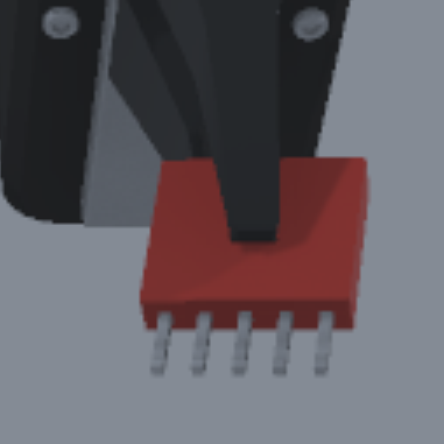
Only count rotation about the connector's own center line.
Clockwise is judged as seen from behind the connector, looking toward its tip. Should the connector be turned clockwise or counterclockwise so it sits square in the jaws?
Counterclockwise
